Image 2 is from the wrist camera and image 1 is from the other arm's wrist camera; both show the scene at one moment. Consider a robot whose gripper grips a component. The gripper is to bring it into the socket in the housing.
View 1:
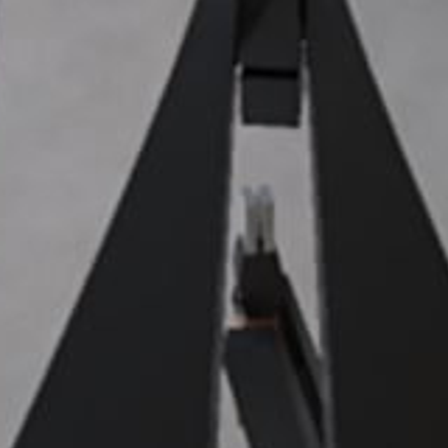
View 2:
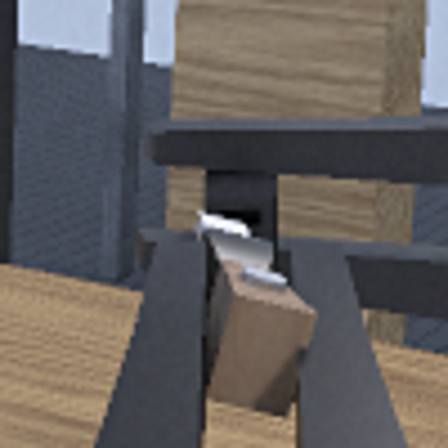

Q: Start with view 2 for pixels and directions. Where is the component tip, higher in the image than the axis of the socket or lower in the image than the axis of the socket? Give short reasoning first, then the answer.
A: Tip at (215, 240), socket at (240, 231)
Gap along the axis ≈ 16.0 mm
Pushed straight in, it lands at (218, 203)
Its miss has a component of 27.6 px up in the image
Scale that way ≈ 10.81 px/mm
Offset = 27.6 / 10.81 = 2.6 mm
Final answer: higher
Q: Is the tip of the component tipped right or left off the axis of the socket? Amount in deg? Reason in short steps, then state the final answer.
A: Tip at (215, 240)
30 mm back along its center line: (250, 329)
If it were straight, that would be at (209, 330)
The difference has a component of 41.2 px right
At about 14.73 px/mm, that's 41.2 / 14.73 = 2.8 mm
Its tail end leans asin(2.8 / 30) = 5° that way, so its tip points left
Final answer: left, 5°
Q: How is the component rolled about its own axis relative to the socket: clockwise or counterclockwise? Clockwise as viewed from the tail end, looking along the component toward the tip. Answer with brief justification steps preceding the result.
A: Across its tip, its midline runs from (193, 234) to (238, 245)
Matched to the socket, that would run from (192, 240) to (238, 239)
So it's rolled about 16° clockwise
Final answer: clockwise
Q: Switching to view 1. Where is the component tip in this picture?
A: (257, 195)
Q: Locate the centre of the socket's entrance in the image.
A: (273, 109)
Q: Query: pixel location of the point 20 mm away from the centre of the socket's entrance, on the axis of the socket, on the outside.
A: (276, 231)
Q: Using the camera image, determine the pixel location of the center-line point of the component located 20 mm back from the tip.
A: (258, 314)
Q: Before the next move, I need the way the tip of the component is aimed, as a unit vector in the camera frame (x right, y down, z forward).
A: [-0.01, -0.90, -0.44]
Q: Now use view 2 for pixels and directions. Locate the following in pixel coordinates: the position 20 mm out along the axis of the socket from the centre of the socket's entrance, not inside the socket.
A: (240, 280)
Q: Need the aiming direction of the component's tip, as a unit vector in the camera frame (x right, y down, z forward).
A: [-0.12, -0.14, 0.98]
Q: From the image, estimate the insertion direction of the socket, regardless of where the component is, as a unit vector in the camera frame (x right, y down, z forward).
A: [-0.03, -0.14, 0.99]
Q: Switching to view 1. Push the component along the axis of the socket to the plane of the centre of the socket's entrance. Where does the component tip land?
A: (253, 97)
